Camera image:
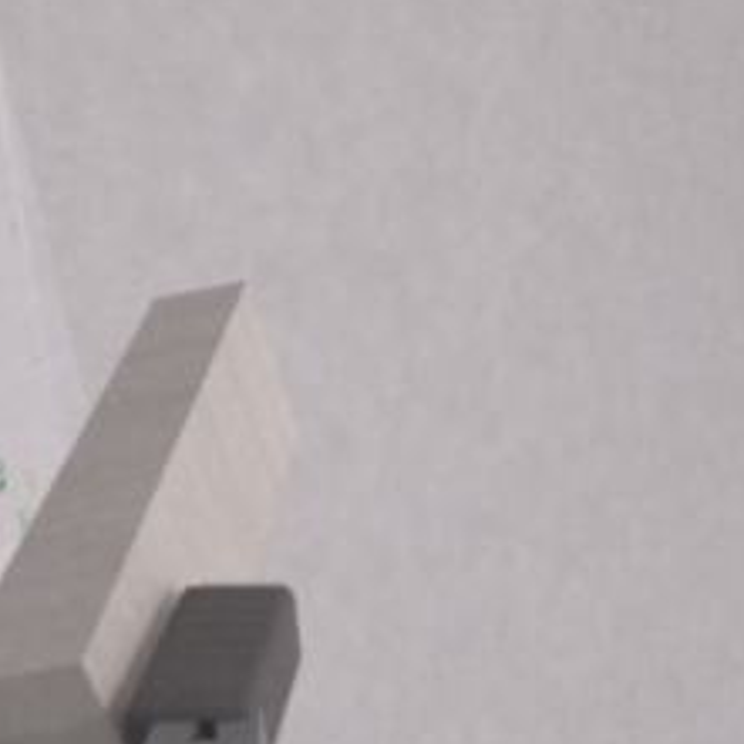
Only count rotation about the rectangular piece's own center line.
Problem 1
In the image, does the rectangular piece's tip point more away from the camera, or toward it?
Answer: away

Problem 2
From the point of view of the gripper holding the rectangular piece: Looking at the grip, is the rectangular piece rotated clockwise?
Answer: no

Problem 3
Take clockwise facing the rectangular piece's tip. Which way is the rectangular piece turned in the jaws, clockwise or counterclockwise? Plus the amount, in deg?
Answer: 10.9° clockwise

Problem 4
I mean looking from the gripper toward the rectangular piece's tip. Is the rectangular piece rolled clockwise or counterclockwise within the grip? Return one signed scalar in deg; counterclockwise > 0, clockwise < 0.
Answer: +10.9
